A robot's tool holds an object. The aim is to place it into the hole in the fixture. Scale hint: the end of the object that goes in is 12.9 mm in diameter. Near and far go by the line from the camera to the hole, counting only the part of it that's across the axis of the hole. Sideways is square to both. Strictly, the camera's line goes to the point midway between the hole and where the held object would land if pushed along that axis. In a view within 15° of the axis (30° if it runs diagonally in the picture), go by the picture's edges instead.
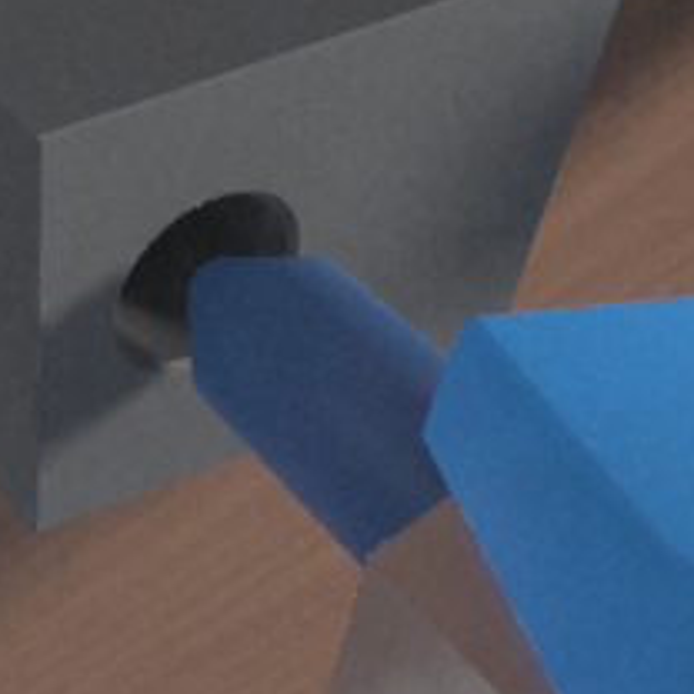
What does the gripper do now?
It's lined up and straight, so guide it straight in.
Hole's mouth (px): (206, 286)
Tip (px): (212, 280)
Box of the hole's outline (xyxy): [121, 197, 291, 365]
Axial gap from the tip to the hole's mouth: 0.2 mm
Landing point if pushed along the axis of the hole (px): (210, 279)
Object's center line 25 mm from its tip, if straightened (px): (427, 484)
